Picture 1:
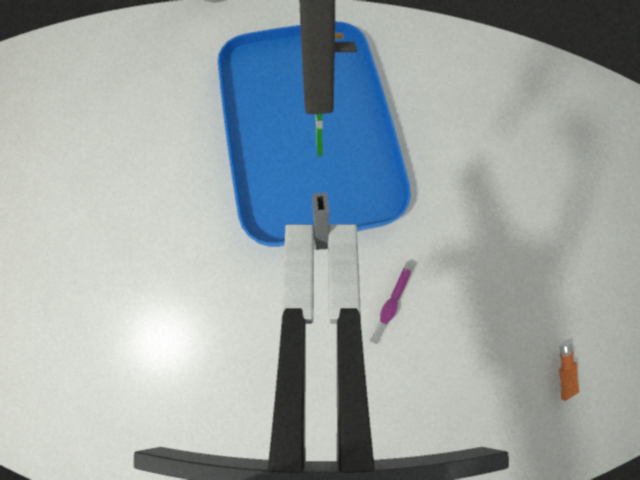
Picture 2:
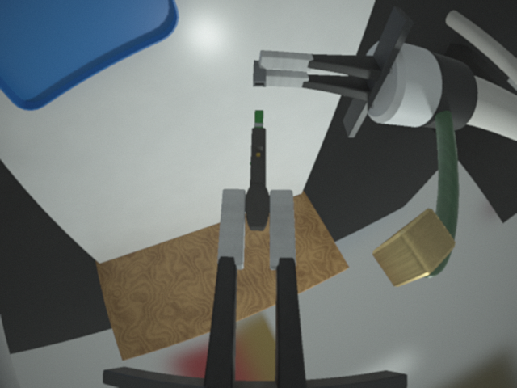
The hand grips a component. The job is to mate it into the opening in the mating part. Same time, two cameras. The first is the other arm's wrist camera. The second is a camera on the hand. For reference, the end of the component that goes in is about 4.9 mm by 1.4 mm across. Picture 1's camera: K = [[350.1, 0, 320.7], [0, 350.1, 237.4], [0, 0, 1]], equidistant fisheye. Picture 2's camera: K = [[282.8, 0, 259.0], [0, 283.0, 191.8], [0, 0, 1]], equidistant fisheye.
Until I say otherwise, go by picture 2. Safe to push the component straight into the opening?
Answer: Yes. It's lined up and straight, so guide it straight in.

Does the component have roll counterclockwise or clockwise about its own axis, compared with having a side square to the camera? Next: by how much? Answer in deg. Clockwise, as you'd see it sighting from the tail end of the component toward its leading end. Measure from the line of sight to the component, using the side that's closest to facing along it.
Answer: Can't tell exactly from this view: probably between 19° clockwise and 19° counterclockwise. A closer look or another angle would help.
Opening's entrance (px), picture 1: (320, 203)
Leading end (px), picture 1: (319, 151)
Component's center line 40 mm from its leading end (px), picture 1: (317, 10)
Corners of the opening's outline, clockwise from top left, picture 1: (316, 196), (323, 196), (324, 209), (318, 210)
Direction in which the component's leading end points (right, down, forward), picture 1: [0.01, 0.52, 0.85]
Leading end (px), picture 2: (259, 110)
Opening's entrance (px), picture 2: (259, 84)
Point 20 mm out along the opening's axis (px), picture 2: (259, 106)
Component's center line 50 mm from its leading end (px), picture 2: (257, 188)
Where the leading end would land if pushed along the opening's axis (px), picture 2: (259, 84)
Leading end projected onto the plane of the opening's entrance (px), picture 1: (320, 203)
